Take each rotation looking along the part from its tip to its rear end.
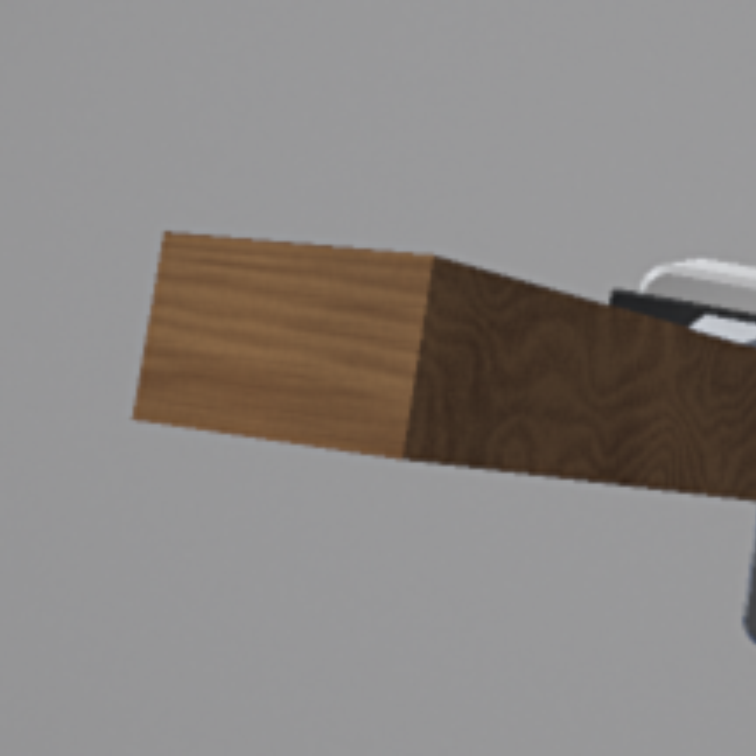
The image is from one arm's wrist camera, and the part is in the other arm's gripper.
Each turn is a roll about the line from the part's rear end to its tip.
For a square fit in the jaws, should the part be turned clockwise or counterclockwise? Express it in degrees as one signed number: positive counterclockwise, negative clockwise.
-4
